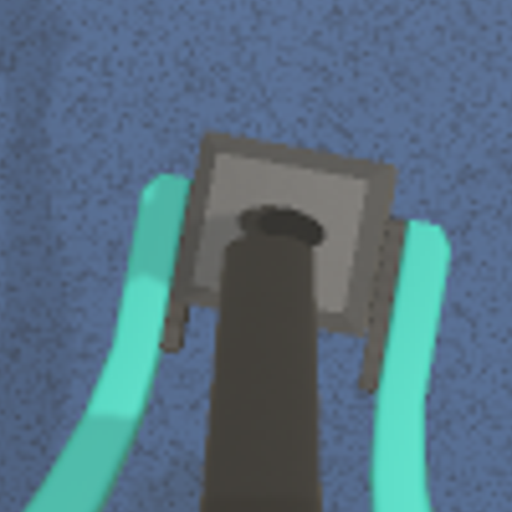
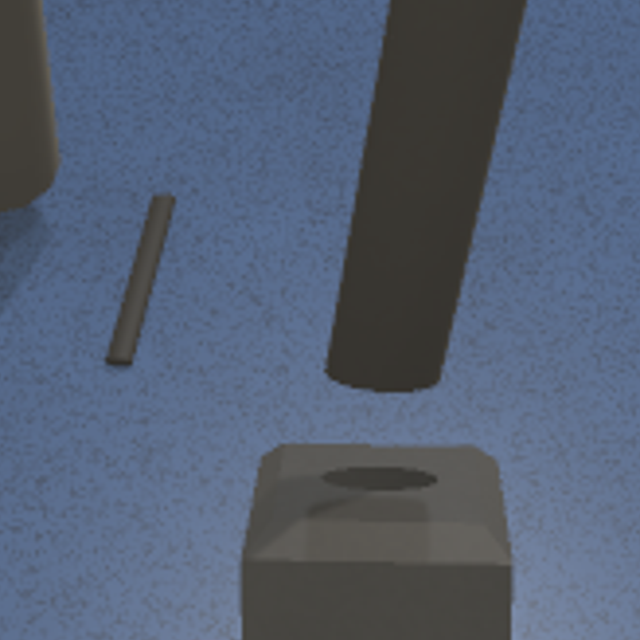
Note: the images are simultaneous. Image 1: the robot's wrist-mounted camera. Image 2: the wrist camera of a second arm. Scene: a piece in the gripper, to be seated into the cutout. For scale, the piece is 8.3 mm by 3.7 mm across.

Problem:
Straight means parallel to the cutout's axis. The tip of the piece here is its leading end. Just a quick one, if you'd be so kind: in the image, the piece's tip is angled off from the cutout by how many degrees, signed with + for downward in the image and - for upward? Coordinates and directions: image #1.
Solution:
-21°
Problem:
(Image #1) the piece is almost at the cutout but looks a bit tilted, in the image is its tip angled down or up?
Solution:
its tip is angled up.
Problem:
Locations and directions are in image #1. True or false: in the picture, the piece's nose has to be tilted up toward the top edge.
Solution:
False
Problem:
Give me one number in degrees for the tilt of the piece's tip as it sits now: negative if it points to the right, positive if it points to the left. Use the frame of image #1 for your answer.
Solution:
+4°
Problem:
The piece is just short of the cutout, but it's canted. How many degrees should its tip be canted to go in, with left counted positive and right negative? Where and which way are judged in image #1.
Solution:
-4°
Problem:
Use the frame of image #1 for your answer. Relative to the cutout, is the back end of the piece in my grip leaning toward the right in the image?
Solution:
Yes
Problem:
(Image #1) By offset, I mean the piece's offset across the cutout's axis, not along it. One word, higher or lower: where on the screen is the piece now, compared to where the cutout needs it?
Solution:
lower
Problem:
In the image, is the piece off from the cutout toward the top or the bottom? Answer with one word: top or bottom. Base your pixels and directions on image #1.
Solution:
bottom
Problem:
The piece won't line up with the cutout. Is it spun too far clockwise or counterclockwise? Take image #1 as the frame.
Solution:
It's spun 8° too far counterclockwise.
